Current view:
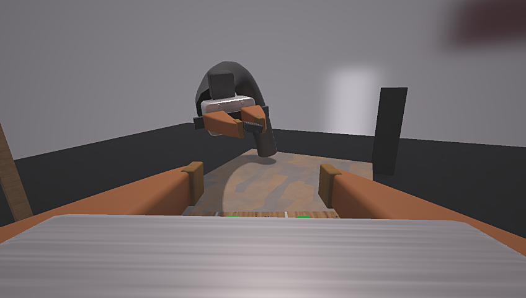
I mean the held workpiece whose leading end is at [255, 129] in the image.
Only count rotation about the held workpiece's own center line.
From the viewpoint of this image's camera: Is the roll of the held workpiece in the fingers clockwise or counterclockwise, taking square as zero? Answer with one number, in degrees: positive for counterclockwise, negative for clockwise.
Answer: -19
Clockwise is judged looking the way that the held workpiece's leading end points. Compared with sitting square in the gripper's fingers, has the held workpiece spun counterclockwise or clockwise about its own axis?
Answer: Counterclockwise
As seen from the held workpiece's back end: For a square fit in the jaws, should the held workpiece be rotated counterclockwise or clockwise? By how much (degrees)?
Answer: 19° clockwise
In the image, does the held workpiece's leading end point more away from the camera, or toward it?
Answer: Toward
